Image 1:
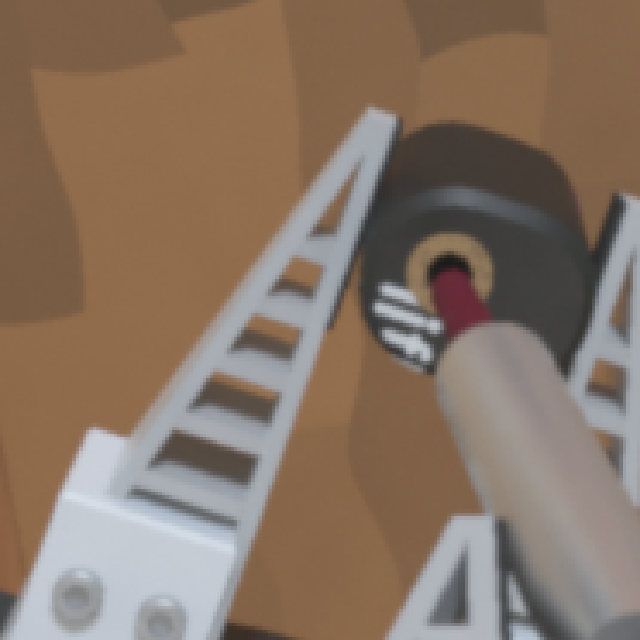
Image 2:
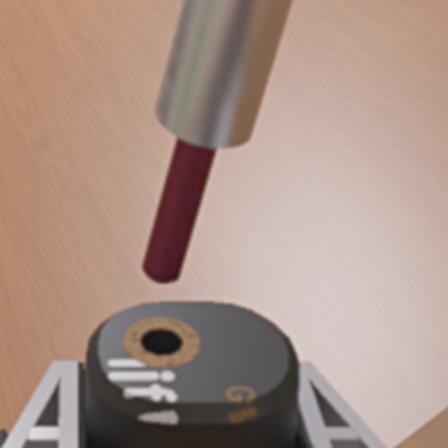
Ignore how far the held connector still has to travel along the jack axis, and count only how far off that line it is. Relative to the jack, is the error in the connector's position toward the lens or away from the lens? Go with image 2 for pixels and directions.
Away from the lens

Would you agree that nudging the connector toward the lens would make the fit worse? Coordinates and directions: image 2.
No

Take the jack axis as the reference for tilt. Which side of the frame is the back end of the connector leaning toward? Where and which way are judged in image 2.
Right
